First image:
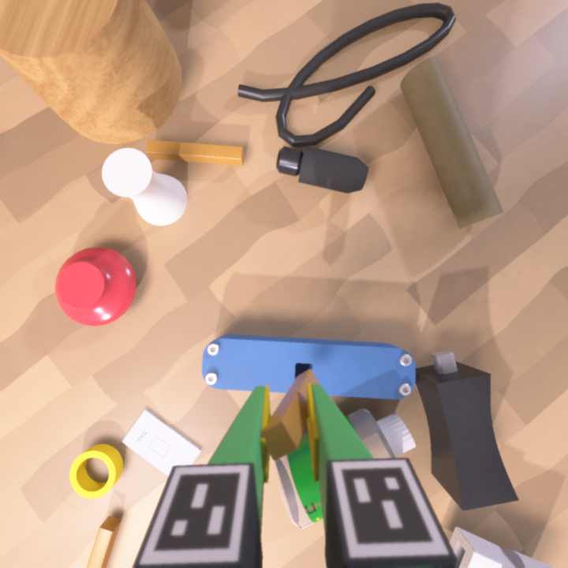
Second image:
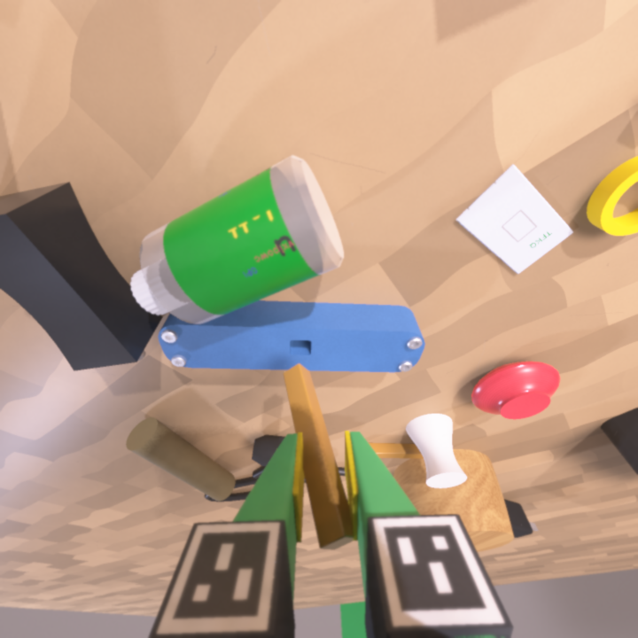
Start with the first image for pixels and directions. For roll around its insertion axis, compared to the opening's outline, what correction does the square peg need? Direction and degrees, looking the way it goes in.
Clockwise 36°
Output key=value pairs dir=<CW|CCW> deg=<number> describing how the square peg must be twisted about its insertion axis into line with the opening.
dir=CW deg=36
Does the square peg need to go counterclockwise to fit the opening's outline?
No
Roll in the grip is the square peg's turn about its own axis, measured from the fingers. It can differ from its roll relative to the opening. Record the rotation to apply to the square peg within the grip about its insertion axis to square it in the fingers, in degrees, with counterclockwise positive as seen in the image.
-31°
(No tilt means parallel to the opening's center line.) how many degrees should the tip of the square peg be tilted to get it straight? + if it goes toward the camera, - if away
+4°
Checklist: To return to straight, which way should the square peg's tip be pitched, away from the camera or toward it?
The tip should be pitched 4° toward the camera.
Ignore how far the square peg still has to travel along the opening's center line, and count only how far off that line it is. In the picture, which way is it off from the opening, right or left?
right
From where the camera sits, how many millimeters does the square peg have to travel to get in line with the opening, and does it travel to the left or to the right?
1 mm, to the left
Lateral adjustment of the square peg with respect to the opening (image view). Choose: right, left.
Left
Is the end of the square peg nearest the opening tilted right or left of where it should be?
right
